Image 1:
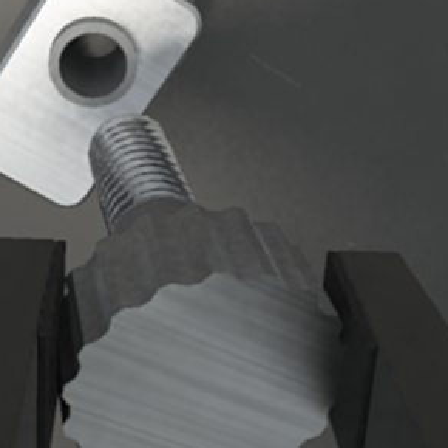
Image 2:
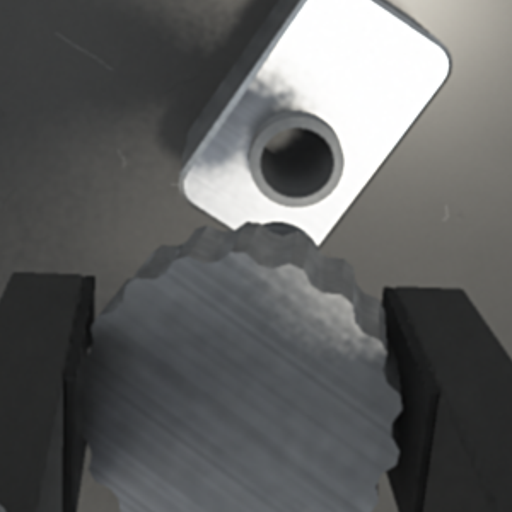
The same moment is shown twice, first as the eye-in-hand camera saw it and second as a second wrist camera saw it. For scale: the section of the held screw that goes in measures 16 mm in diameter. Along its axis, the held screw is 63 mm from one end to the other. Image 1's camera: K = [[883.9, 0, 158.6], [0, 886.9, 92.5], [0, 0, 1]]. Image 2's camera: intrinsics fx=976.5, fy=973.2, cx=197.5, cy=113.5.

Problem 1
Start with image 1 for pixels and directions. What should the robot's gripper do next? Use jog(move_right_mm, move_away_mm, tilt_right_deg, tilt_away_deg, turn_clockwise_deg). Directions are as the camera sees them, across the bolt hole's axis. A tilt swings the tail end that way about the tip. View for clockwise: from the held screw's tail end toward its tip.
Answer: jog(-6.7, 1.2, -7, -7, 0)
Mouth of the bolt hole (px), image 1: [93, 65]
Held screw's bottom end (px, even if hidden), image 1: [128, 148]
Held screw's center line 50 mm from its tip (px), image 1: [187, 325]
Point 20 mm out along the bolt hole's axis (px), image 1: [93, 93]
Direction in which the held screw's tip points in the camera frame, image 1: [-0.20, -0.44, 0.87]
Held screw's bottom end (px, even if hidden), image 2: [278, 262]
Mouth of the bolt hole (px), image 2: [297, 163]
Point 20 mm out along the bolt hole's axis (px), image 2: [302, 191]
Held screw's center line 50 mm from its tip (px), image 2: [245, 370]
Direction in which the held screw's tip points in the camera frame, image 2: [0.17, -0.13, 0.98]
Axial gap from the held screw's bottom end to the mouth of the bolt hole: 55.4 mm
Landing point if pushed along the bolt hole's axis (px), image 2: [268, 168]
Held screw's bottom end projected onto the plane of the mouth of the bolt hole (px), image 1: [119, 59]
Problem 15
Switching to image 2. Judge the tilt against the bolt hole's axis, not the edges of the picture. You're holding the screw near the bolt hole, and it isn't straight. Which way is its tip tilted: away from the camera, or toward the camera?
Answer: away
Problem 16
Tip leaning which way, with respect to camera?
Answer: Away from the camera.
